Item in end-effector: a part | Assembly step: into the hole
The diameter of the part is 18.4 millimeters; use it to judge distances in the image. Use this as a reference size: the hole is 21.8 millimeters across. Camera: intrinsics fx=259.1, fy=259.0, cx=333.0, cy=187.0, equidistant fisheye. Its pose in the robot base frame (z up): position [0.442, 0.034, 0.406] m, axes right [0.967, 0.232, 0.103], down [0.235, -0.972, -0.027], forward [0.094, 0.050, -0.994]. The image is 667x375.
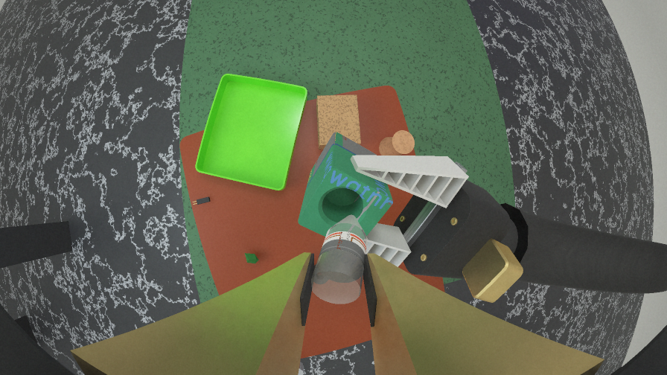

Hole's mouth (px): (342, 208)
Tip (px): (351, 218)
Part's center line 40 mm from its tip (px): (337, 279)
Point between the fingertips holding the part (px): (339, 265)
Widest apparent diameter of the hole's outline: 42 px
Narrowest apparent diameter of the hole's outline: 35 px
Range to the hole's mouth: 13.5 cm
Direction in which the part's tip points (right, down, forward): [0.18, -0.47, 0.87]
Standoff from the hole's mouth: 9.1 mm
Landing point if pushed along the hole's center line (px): (350, 208)
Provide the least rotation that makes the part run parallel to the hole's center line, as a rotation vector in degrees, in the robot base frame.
[-3, 7, 4]
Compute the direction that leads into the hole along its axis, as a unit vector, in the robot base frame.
[0.00, 0.50, -0.86]
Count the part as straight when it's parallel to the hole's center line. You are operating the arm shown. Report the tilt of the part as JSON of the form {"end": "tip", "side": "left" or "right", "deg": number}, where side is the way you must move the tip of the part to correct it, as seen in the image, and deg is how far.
{"end": "tip", "side": "left", "deg": 9.1}
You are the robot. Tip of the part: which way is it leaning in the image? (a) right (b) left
a
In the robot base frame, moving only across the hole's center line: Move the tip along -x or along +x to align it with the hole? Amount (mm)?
-x, 4.1 mm
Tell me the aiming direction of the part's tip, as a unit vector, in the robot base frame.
[0.15, 0.54, -0.83]
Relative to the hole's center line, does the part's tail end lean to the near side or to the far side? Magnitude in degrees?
Far side, 0.1 degrees
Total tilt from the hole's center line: 9.1 degrees
